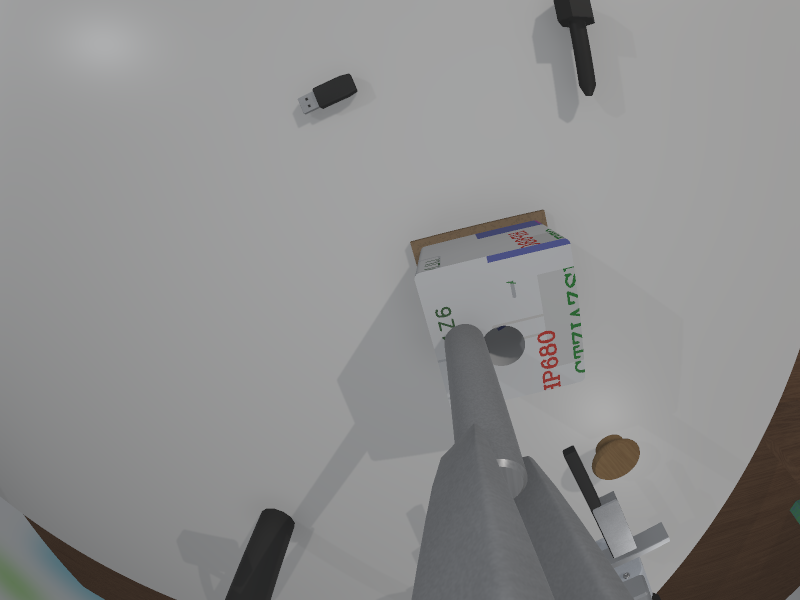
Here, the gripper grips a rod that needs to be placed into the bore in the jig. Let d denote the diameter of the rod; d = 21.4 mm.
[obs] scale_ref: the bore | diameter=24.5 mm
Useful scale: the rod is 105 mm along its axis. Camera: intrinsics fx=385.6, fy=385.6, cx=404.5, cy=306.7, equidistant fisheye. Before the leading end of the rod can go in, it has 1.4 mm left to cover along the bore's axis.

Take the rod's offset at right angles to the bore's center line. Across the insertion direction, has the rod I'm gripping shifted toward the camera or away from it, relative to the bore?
It has shifted toward the camera.

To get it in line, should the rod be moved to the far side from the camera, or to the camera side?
To the far side from the camera, 9.0 mm.

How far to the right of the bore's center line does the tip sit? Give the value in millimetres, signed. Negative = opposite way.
-20.1

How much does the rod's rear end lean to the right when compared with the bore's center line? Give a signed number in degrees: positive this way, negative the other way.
3

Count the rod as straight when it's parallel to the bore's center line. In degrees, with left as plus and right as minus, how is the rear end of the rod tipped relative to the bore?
-3°
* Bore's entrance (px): x=503, y=346
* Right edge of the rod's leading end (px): x=480, y=337
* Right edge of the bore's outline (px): x=524, y=341
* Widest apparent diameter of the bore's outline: 45 px
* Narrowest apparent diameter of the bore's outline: 39 px
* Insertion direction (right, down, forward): [0.09, -0.35, 0.93]
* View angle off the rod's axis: 26°
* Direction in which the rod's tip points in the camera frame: [0.04, -0.34, 0.94]
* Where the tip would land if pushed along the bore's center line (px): x=463, y=340
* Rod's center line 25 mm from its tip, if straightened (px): x=466, y=364
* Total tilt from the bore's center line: 3°
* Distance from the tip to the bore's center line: 22.0 mm
